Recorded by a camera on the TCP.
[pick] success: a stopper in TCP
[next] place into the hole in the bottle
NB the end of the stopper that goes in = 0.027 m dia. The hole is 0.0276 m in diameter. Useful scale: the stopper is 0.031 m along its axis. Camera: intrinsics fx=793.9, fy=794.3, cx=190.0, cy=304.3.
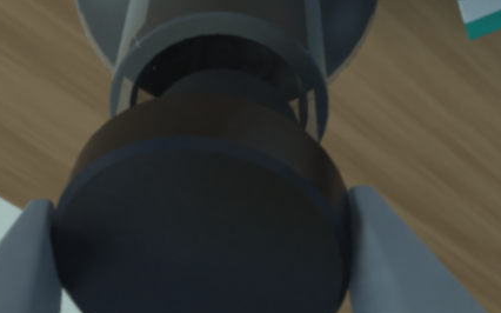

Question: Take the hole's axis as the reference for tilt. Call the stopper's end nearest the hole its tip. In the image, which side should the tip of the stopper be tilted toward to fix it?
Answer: Left
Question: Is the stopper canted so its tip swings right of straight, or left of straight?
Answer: Right
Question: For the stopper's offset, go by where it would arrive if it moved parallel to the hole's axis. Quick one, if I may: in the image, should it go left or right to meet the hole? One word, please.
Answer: left
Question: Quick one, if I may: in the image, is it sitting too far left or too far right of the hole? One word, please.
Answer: right
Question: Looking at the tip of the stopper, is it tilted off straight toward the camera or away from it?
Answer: Away
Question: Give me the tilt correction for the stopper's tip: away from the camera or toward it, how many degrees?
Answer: Toward the camera, 4°
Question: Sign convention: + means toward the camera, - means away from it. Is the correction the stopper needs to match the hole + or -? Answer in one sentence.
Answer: The correction is +.
